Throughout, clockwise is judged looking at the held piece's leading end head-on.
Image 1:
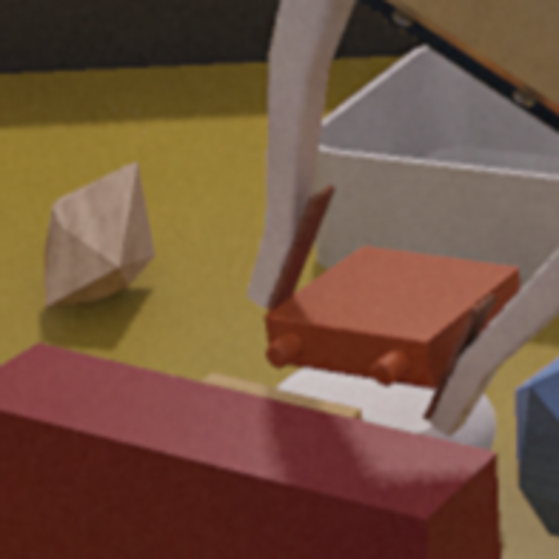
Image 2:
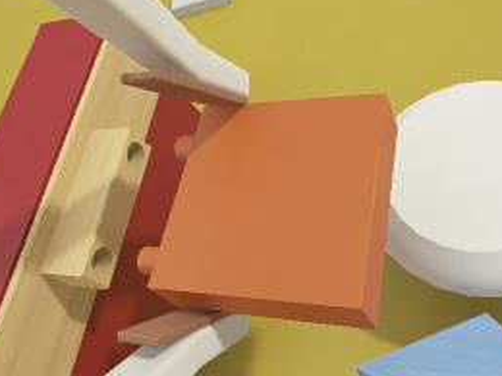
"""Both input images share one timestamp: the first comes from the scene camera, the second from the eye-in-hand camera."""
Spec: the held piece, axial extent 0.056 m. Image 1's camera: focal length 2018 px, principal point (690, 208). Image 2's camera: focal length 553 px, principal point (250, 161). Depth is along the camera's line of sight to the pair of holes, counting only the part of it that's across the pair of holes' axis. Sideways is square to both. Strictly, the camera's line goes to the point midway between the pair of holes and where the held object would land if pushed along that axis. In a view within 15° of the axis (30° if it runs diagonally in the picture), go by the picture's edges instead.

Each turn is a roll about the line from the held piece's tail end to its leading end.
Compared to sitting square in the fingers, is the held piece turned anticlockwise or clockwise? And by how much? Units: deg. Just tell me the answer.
28.8° anticlockwise
